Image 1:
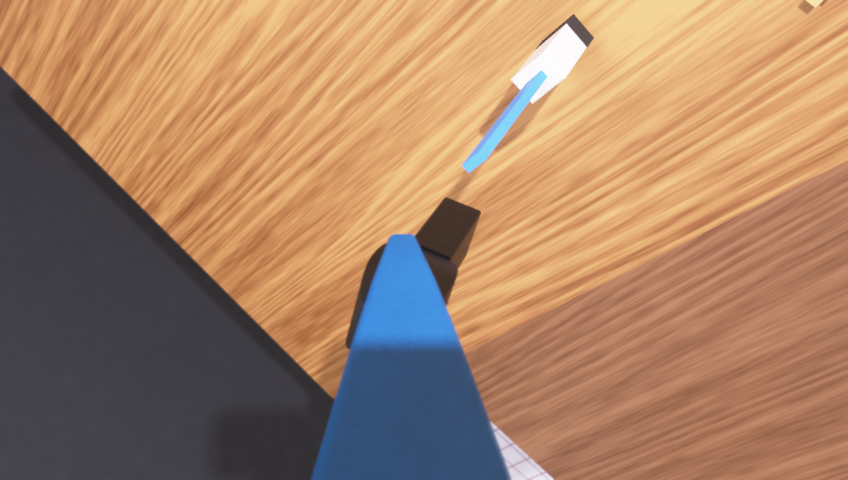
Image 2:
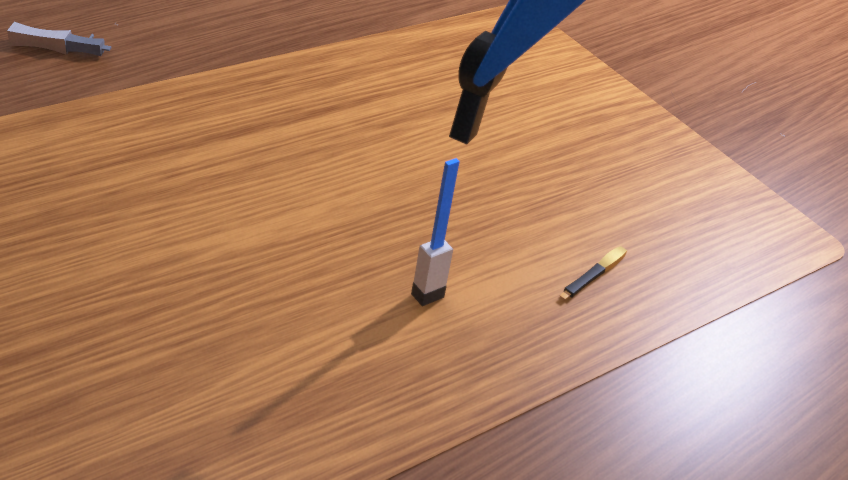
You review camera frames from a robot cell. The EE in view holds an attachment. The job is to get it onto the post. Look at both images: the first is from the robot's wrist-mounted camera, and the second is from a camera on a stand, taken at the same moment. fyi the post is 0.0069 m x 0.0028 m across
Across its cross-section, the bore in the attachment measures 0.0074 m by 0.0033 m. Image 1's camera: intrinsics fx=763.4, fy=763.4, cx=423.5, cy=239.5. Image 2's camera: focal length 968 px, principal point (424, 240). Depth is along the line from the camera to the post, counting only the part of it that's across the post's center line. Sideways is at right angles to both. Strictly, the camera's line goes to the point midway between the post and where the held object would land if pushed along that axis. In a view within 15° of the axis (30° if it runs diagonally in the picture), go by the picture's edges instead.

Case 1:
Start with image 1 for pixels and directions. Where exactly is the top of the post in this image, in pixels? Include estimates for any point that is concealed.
(473, 162)

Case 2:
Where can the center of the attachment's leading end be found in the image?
(455, 227)

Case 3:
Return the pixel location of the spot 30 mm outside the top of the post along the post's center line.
(427, 222)

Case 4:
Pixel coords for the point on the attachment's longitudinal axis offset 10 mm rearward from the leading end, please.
(443, 244)

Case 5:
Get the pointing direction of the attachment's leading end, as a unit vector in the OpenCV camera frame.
[0.32, -0.43, 0.84]

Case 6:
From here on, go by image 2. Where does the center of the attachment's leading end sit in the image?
(462, 135)

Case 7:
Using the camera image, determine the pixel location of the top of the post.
(452, 161)

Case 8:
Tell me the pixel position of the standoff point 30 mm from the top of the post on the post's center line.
(461, 110)

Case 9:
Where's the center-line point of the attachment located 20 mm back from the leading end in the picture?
(474, 98)

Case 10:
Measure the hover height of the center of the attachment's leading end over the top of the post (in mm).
21

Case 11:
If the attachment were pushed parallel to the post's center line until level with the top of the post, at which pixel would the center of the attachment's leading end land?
(456, 170)

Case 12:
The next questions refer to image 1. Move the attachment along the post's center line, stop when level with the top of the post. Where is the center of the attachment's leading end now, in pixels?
(484, 185)

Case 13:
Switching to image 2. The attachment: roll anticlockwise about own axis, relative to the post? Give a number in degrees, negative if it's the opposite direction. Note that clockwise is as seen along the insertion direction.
30

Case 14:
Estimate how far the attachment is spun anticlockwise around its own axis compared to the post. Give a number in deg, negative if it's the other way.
30

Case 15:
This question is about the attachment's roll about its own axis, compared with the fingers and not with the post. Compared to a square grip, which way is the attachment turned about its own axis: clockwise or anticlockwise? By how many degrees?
15 deg clockwise

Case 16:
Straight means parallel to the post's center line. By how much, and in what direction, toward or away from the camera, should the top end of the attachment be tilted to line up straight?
8° toward the camera

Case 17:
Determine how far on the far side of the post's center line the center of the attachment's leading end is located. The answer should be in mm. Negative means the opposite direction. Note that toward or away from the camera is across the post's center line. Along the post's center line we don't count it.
-7

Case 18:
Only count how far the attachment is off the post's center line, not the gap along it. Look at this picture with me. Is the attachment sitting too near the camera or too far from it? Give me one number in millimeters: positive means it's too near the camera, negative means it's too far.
+7 mm

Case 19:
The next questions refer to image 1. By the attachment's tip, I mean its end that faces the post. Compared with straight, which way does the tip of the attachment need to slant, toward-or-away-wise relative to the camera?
Toward the camera

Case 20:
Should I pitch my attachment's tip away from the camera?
No.

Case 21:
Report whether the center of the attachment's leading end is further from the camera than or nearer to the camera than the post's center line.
Further

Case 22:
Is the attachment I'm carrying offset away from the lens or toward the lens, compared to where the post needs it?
It's offset away from the lens.
